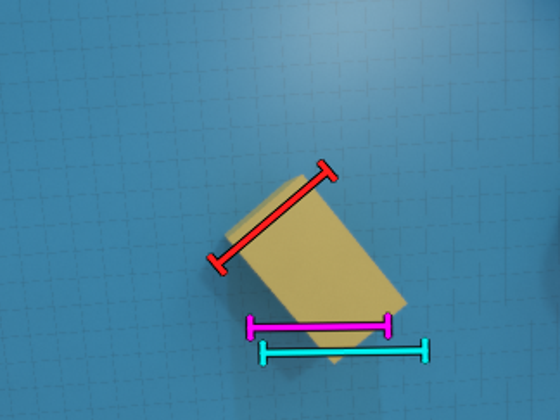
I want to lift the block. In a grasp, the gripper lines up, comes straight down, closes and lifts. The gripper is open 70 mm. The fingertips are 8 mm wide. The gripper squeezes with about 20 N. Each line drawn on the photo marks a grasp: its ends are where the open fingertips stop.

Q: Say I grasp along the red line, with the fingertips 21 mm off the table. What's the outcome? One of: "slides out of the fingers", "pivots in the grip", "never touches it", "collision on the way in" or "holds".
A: holds
